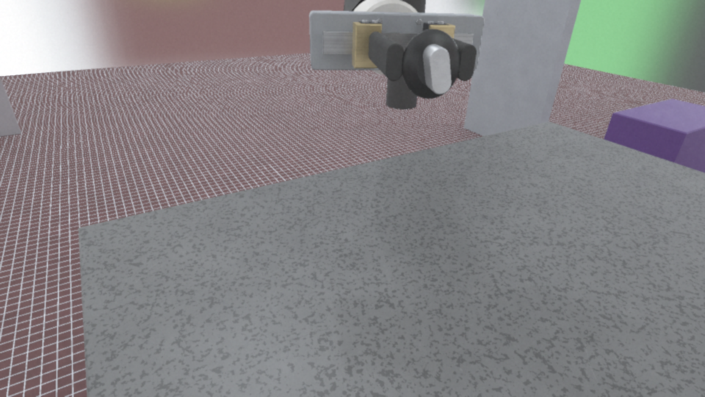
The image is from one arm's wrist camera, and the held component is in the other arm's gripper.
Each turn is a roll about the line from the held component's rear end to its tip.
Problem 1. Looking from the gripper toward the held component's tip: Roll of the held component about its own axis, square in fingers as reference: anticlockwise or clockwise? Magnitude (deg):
12° clockwise
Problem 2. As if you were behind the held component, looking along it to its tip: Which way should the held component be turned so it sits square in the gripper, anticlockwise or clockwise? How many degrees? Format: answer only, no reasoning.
12° anticlockwise
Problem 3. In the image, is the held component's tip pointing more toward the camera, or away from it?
toward
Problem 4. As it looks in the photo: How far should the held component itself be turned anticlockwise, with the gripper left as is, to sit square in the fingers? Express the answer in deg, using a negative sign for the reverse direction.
-12
